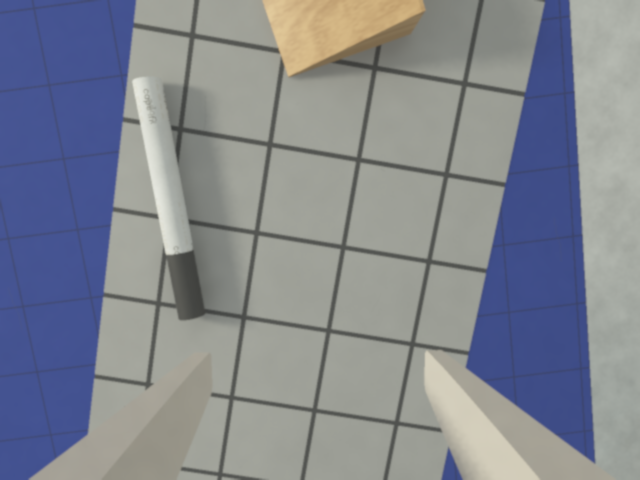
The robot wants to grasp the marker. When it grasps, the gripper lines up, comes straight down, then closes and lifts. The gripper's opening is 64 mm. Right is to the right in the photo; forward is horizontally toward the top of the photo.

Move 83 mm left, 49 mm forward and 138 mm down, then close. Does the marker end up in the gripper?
Yes

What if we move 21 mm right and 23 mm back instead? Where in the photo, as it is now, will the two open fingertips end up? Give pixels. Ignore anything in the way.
(281, 443) and (489, 441)

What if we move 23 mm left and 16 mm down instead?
(155, 350) and (345, 348)

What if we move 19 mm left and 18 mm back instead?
(151, 427) and (361, 424)

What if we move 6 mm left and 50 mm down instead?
(224, 319) and (380, 318)

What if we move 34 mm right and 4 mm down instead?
(325, 364) and (532, 363)

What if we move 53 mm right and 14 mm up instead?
(396, 391) and (633, 389)

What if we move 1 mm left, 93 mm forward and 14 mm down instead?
(211, 60) and (420, 58)
